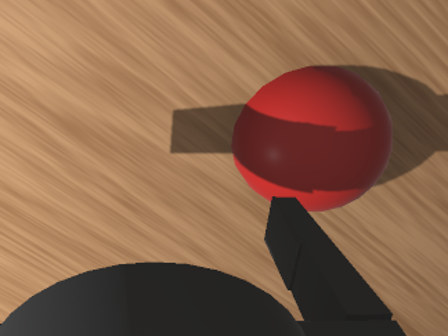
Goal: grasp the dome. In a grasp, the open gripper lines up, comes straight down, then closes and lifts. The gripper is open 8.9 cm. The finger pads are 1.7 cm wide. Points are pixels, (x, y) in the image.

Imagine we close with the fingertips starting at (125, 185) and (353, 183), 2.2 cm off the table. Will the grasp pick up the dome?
No
